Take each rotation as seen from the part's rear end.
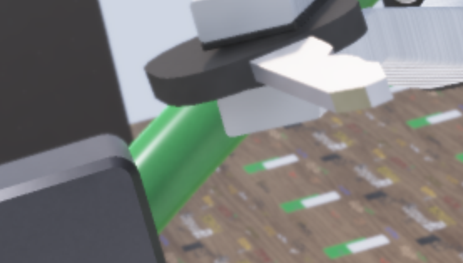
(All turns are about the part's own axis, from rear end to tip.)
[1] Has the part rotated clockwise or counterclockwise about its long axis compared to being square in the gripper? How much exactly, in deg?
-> 4° clockwise
